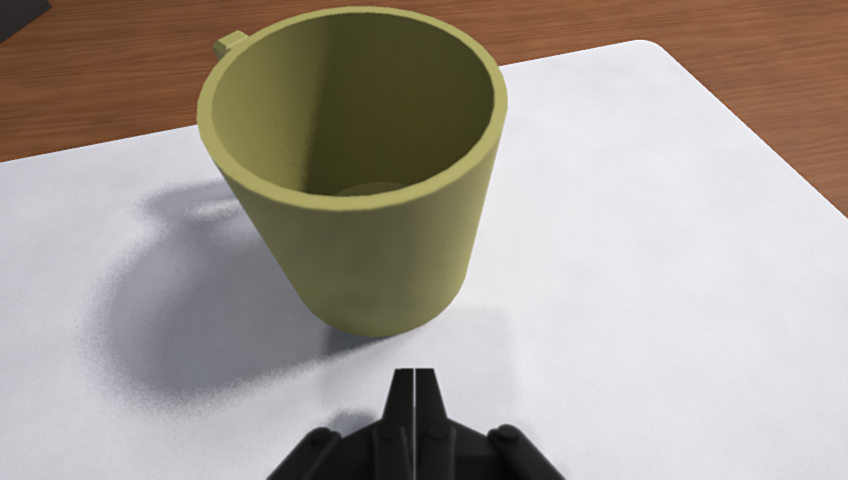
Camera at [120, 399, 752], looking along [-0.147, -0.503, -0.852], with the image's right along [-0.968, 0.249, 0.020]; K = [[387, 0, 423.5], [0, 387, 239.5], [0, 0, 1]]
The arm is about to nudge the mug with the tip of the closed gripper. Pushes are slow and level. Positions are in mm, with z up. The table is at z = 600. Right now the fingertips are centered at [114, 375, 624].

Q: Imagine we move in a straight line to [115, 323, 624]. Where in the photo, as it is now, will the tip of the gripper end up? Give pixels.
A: [377, 247]

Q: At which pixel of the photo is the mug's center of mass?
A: [362, 192]

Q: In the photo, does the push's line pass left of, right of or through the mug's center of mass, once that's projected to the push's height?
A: Through it

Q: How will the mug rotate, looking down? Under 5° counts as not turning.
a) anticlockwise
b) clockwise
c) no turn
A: c
